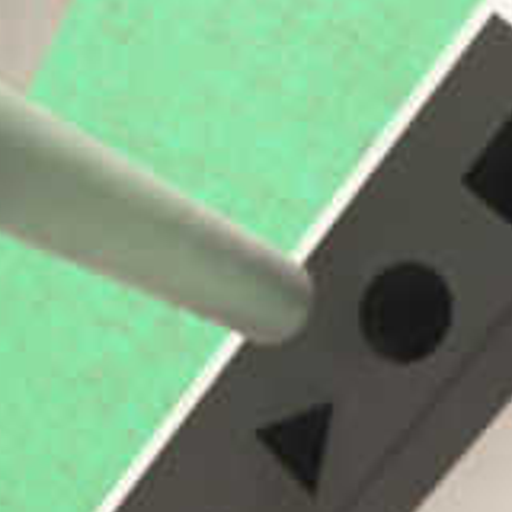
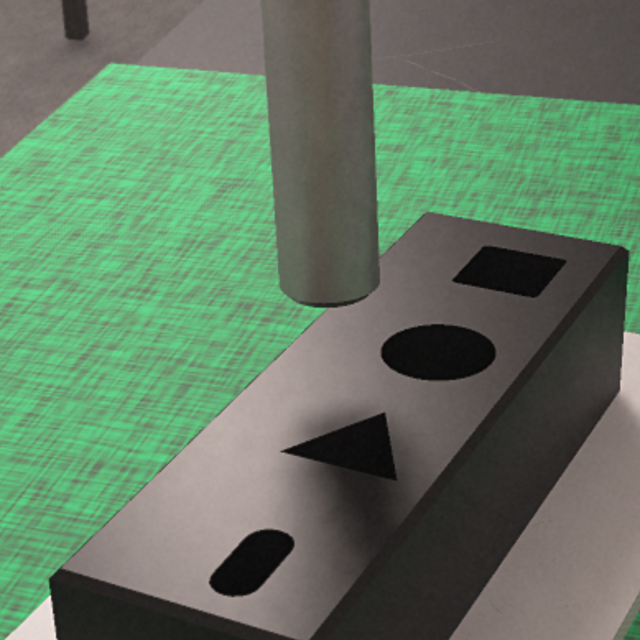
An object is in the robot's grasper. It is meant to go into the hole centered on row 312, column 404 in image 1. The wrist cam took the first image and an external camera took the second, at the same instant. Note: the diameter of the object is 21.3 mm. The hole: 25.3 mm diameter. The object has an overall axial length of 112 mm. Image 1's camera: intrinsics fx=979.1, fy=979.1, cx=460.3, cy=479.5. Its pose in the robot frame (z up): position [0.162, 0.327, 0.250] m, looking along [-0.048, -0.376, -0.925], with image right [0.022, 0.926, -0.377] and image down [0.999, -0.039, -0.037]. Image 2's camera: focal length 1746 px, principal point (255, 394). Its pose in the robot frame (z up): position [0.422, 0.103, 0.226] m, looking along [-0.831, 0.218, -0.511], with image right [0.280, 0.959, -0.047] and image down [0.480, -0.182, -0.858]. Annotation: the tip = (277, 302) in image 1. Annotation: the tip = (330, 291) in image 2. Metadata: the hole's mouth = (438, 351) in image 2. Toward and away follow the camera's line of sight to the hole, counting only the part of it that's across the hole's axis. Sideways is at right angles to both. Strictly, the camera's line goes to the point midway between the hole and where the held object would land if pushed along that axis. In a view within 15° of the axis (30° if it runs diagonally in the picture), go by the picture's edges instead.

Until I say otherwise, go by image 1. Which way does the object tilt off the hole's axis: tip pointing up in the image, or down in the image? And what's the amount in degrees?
Down, 4 deg
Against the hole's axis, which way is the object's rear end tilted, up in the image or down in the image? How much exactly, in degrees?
Up, 4 deg
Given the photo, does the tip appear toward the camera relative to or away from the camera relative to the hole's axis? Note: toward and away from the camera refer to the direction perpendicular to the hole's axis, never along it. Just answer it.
Away
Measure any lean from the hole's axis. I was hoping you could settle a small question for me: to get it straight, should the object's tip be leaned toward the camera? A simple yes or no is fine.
No
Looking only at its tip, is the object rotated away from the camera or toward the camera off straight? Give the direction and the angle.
Toward the camera, 2°
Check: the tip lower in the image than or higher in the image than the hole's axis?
Lower
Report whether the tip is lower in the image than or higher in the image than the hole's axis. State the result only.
Lower
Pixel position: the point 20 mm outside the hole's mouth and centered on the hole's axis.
(366, 295)
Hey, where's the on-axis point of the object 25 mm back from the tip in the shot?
(212, 269)
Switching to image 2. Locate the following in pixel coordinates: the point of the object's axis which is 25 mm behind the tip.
(324, 179)
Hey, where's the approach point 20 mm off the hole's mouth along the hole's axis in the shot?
(438, 270)
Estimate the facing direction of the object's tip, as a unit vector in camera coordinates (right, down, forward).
[0.07, 0.89, 0.45]
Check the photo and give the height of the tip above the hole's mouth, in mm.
19 mm
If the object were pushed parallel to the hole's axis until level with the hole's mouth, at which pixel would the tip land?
(332, 368)
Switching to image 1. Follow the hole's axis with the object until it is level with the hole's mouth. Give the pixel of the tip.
(318, 317)
